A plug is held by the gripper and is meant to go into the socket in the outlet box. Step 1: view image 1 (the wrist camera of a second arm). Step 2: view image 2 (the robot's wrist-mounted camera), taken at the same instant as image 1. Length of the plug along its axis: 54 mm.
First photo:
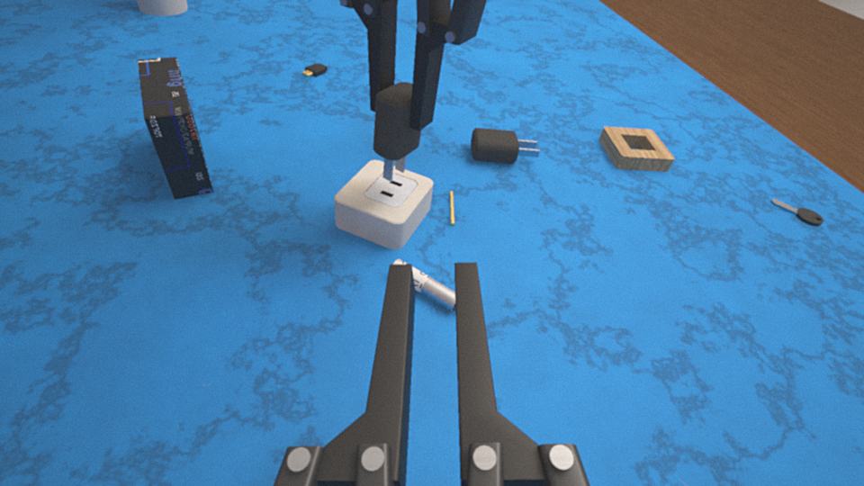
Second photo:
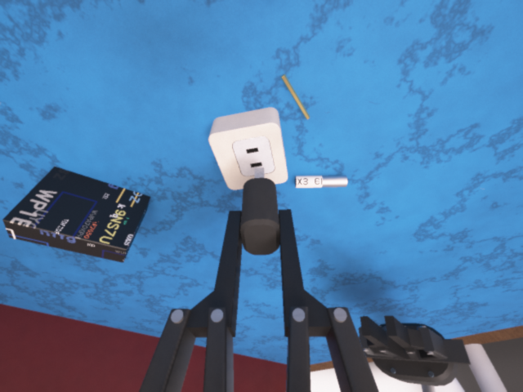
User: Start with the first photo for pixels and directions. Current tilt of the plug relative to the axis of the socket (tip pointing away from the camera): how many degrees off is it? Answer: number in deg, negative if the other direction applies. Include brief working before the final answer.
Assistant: If it were straight, the plug would be seen about 54° from end-on
It's seen about 55° from end-on
Its tail end leans 55 - 54 = 1° away from the camera, so its tip points towards the camera
Answer: -1
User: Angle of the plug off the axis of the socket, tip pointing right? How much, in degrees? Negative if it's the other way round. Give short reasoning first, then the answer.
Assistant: Tip at (393, 175)
50 mm back along its center line: (401, 99)
If it were straight, that would be at (398, 99)
The difference has a component of 3.4 px right
At about 1.87 px/mm, that's 3.4 / 1.87 = 1.8 mm
Its tail end leans asin(1.8 / 50) = 2° that way, so its tip points left
Answer: -2
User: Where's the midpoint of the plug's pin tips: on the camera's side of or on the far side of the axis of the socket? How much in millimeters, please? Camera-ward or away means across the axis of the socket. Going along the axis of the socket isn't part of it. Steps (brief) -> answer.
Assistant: The first photo: tip at (393, 175), socket at (391, 188)
The second photo: tip at (259, 175), socket at (254, 157)
Let g be the gap along the axis, d the offset away from the first photo's camera, and s the offset to the right in the first photo
s ≈ 0.8 mm
In the first photo it looks 8.2 mm out along the axis: 0.79 g + 0.62 d = 8.2
In the second photo it looks 11.9 mm out along the axis: 0.59 g - 0.62 d - 0.52 s = 11.9
Solving: g = 14.9 mm, d = -5.7 mm
Answer: Camera's side, 5.7 mm
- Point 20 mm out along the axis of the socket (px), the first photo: (393, 162)
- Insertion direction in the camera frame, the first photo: [-0.11, 0.71, 0.69]
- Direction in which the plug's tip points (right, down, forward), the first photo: [-0.15, 0.73, 0.67]
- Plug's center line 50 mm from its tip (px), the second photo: (260, 234)
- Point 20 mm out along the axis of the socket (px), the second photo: (253, 176)
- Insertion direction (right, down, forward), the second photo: [0.00, -0.71, 0.70]
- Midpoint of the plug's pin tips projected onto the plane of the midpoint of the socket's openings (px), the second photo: (260, 162)
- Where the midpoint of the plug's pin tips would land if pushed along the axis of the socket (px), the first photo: (392, 194)
